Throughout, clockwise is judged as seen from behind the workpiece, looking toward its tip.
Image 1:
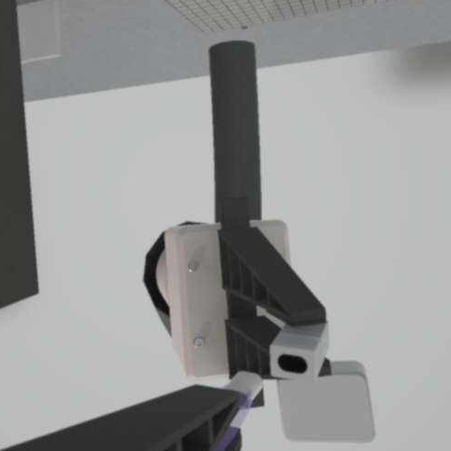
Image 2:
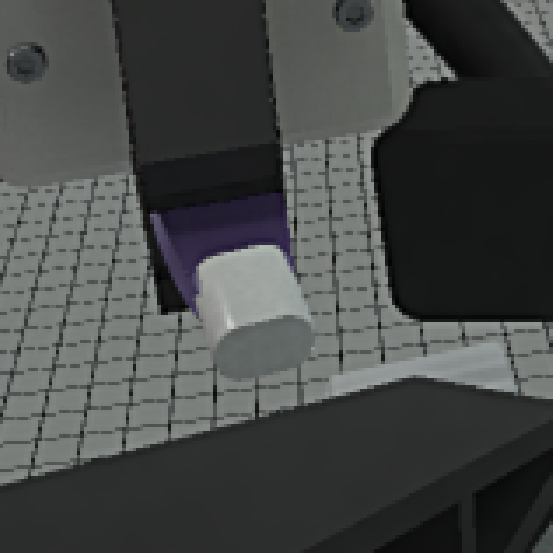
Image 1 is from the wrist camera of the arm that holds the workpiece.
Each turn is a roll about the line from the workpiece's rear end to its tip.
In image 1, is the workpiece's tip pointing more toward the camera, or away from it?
Away
